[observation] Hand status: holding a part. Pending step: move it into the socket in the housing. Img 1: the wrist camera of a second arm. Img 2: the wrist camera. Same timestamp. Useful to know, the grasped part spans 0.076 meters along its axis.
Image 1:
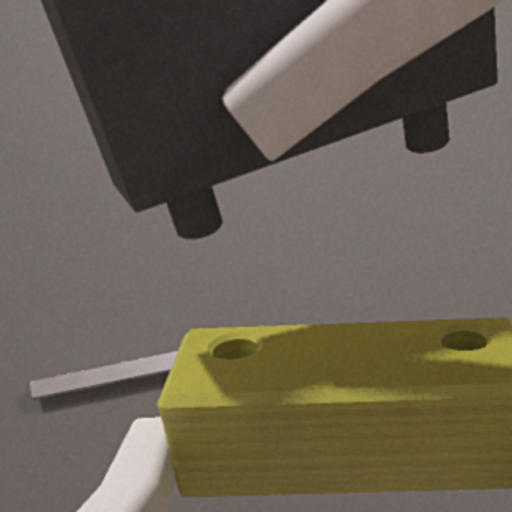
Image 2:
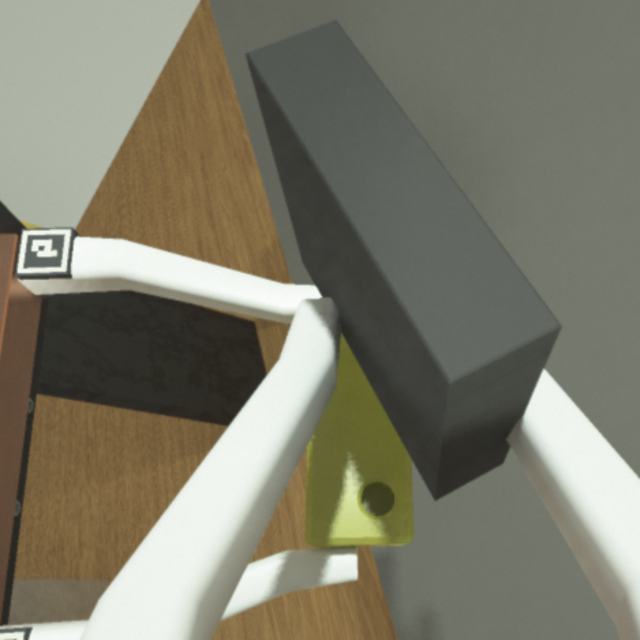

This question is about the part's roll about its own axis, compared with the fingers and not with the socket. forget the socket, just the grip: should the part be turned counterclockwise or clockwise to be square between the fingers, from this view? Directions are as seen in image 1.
clockwise
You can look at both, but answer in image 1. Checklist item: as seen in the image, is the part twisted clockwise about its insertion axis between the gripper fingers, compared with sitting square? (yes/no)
No
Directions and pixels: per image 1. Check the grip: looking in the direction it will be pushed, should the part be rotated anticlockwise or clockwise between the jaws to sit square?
It should be rotated clockwise between the jaws.
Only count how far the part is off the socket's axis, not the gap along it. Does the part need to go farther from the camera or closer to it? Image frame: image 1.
Closer to the camera, by 4.5 mm.
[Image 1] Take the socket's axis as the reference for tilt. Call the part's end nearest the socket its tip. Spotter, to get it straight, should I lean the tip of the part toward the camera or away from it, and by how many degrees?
Toward the camera, 4°
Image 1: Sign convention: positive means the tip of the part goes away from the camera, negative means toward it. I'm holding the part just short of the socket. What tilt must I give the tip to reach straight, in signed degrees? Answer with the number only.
-4
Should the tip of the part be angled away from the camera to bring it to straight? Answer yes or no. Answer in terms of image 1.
no
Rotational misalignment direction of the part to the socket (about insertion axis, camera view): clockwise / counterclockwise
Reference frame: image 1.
counterclockwise
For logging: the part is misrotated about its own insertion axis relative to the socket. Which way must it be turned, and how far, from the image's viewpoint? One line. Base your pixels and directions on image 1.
clockwise 27 degrees
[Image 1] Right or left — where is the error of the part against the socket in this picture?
Left
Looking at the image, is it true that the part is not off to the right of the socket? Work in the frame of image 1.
Yes
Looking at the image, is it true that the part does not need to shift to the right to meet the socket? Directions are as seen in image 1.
No
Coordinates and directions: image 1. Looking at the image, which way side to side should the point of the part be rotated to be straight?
Left
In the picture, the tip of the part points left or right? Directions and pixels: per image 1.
right
